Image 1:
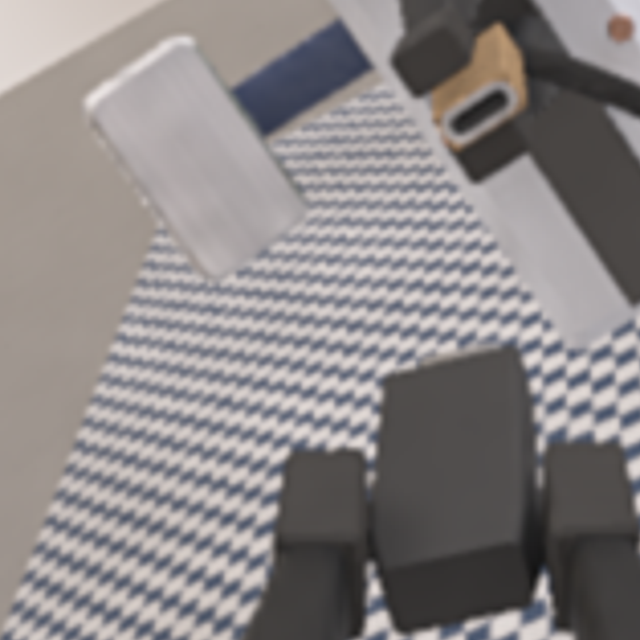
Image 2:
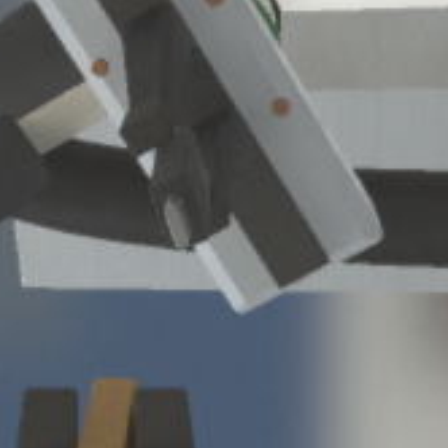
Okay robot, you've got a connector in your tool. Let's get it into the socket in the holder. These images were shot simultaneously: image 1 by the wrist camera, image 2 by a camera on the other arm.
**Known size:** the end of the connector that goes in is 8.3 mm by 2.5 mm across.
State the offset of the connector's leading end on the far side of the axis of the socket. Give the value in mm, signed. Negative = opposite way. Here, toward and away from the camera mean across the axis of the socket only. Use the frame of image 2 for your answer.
-7.9
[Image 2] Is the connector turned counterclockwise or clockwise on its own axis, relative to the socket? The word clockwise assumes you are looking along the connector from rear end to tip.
Clockwise
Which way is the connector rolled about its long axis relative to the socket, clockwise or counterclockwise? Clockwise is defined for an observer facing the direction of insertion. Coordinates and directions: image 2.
Clockwise
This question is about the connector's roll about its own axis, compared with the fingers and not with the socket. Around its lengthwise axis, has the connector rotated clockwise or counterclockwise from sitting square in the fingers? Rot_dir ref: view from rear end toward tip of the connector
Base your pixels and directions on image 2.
Counterclockwise
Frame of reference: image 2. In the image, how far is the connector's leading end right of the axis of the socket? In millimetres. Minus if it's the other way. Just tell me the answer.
+4.5
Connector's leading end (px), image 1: x=459, y=359
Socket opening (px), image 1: x=479, y=112
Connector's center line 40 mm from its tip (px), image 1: x=456, y=574
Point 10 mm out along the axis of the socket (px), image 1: x=480, y=136
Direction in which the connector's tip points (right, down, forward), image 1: [0.01, -0.35, 0.94]
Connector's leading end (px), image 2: x=176, y=226
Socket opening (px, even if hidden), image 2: x=115, y=415
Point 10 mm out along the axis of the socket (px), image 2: x=121, y=381
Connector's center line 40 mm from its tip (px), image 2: x=185, y=160
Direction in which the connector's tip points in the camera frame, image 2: [-0.10, 0.36, -0.93]
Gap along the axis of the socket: 56.0 mm
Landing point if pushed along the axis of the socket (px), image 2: x=157, y=368
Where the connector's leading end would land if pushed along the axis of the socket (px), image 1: x=456, y=176
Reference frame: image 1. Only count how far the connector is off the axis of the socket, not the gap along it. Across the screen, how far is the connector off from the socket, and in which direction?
3.2 mm to the left
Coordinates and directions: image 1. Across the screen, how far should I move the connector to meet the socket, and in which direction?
3.2 mm to the right
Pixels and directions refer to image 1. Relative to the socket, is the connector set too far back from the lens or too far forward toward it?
Too far back from the lens, 8.5 mm.
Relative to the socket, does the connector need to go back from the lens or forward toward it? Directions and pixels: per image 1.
Forward toward the lens, 8.5 mm.
